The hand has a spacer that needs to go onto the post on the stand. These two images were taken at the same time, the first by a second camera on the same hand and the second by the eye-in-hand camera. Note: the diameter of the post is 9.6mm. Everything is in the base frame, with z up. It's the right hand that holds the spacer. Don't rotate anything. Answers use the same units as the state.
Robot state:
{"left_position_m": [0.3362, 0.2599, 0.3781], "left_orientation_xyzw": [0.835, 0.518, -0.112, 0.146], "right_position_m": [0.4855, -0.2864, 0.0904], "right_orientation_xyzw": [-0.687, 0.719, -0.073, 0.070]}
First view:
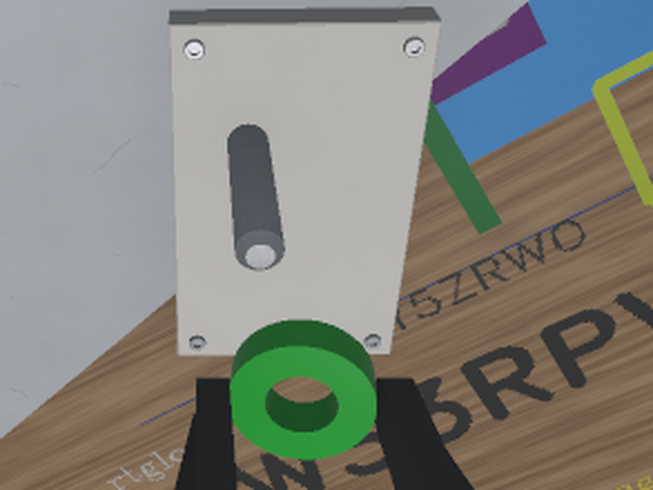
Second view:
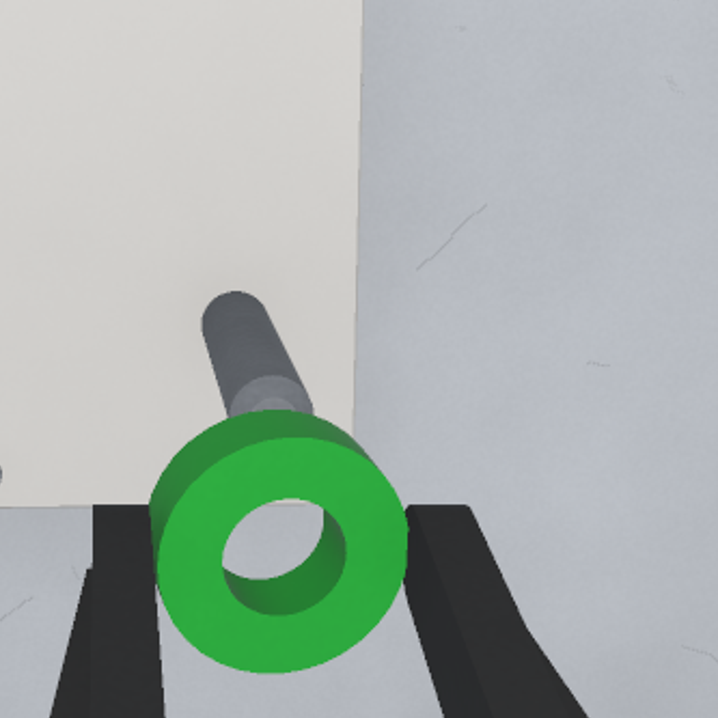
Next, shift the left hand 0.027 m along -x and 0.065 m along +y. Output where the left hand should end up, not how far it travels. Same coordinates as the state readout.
[0.3092, 0.3249, 0.3781]
